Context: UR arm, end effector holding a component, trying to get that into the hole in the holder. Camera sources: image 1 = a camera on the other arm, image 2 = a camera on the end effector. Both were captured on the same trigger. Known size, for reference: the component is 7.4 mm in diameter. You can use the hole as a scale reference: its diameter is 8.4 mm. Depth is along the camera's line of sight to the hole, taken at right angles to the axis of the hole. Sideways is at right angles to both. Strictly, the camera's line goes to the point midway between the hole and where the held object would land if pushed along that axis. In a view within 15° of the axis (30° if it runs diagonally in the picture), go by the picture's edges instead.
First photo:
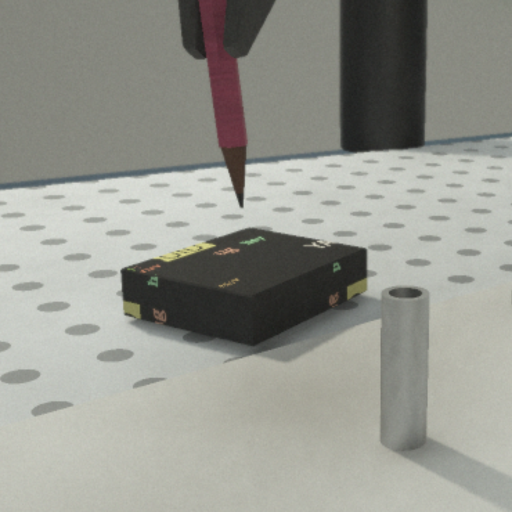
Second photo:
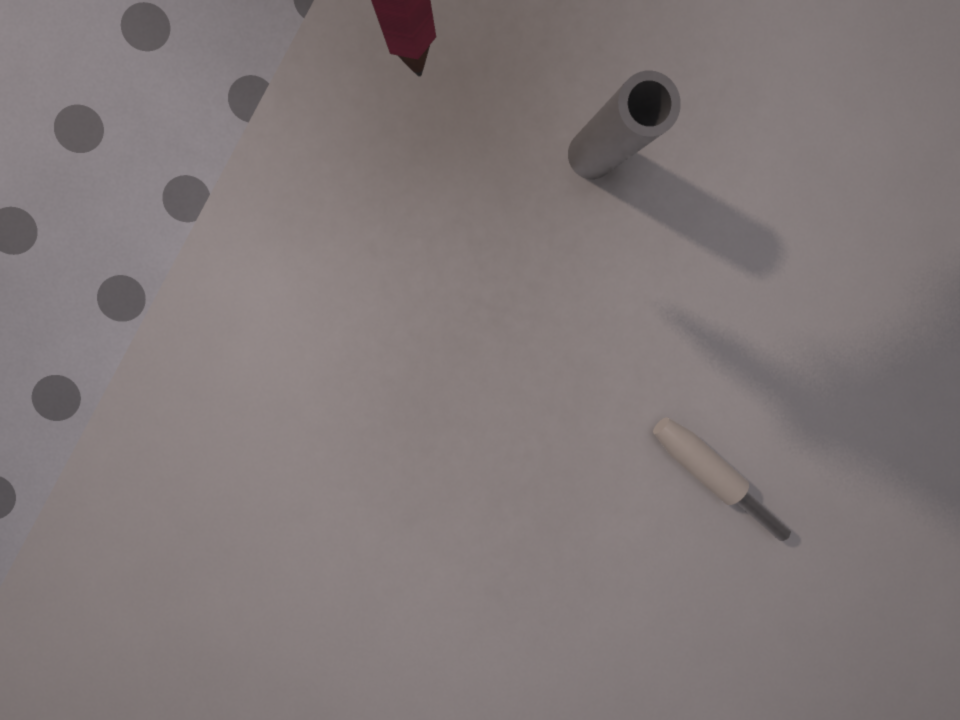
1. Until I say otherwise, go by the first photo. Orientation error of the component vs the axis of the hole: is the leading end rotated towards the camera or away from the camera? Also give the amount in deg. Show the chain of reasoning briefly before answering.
If it were straight, the component would be seen about 77° from end-on
It's seen about 79° from end-on
Its rear end leans 79 - 77 = 2° away from the camera, so its leading end points towards the camera
Answer: 2° towards

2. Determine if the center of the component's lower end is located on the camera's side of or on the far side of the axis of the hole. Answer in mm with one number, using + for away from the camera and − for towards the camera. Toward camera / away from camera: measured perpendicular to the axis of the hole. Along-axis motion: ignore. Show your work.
The first photo: leading end at (241, 208), hole at (405, 293)
The second photo: leading end at (419, 74), hole at (649, 103)
Let g be the gap along the axis, d the offset away from the first photo's camera, and s the offset to the right in the first photo
s ≈ -39.6 mm
In the first photo it looks 20.4 mm out along the axis: 0.95 g + 0.31 d + 0.03 s = 20.4
In the second photo it looks -26.3 mm across the axis (down is positive): -0.96 d + 0.29 s = -26.3
Solving: g = 17.7 mm, d = 15.4 mm
Answer: +15.4

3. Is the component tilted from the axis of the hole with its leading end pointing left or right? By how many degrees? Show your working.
Leading end at (241, 208)
30 mm back along its center line: (225, 85)
If it were straight, that would be at (237, 85)
The difference has a component of 12.2 px left
At about 4.3 px/mm, that's 12.2 / 4.3 = 2.8 mm
Its rear end leans asin(2.8 / 30) = 5° that way, so its leading end points right
Answer: 5° right

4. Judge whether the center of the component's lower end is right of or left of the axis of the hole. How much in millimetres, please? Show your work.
Leading end at (241, 208), hole at (405, 293)
Gap along the axis ≈ 17.5 mm
Pushed straight in, it lands at (244, 275)
Its miss has a component of 161.1 px left
Scale that way ≈ 4.07 px/mm
Offset = 161.1 / 4.07 = 39.6 mm
Answer: 39.6 mm left

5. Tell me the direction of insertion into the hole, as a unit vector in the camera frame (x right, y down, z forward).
[-0.04, 0.95, 0.30]

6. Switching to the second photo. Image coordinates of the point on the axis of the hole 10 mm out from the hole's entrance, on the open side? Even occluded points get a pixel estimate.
(670, 85)

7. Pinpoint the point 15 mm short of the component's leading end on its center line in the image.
(408, 33)

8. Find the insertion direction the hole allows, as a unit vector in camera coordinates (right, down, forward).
[-0.10, -0.07, 0.99]

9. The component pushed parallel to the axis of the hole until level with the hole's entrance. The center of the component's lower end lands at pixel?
(418, 109)
